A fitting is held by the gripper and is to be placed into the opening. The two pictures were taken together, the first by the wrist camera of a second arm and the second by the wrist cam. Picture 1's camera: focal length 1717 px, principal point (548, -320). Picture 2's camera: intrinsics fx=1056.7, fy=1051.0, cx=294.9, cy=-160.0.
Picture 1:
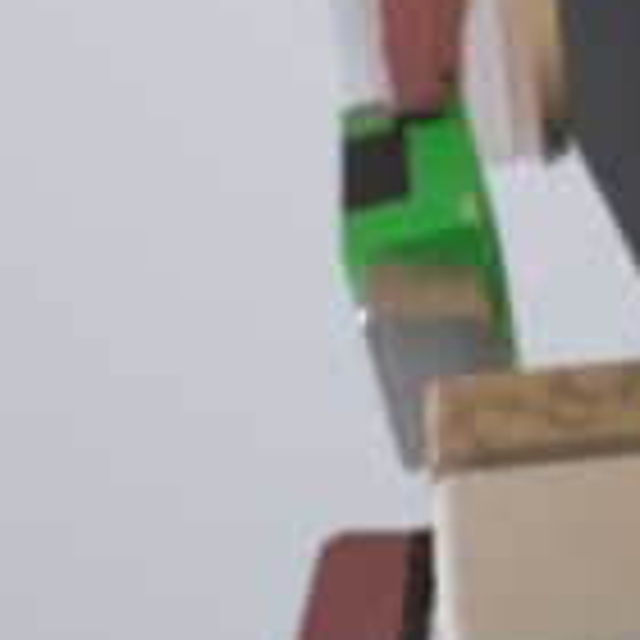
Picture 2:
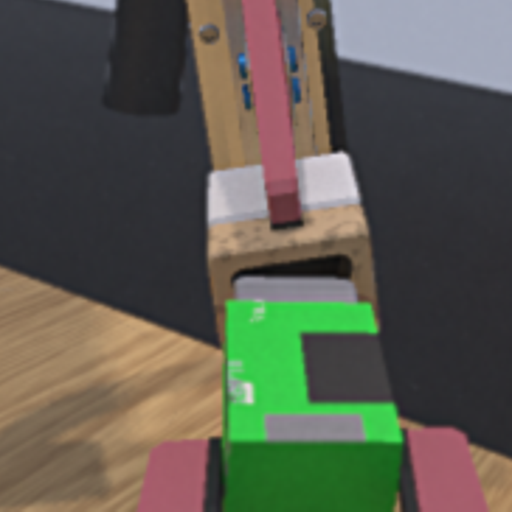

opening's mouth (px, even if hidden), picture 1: (551, 502)
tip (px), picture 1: (440, 383)
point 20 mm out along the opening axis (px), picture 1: (520, 314)
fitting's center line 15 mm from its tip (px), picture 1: (429, 260)
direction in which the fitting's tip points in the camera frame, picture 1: [0.12, 0.27, -0.96]
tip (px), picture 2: (291, 309)
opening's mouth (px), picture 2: (295, 296)
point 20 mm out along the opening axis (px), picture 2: (308, 402)
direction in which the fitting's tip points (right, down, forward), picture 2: [-0.07, -0.19, 0.98]
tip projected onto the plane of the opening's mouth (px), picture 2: (285, 252)
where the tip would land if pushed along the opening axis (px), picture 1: (450, 506)
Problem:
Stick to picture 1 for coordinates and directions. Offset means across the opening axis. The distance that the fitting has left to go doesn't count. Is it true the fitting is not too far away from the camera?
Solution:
Yes
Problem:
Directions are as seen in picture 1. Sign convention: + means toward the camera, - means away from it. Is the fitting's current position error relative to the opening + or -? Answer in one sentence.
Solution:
The error is +.
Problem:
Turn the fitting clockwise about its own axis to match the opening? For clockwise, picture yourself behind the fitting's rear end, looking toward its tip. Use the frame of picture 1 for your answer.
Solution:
no
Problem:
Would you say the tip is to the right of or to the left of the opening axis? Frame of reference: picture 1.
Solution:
left
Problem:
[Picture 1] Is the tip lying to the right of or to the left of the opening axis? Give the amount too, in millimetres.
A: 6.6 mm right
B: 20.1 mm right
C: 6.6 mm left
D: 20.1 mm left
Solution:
C
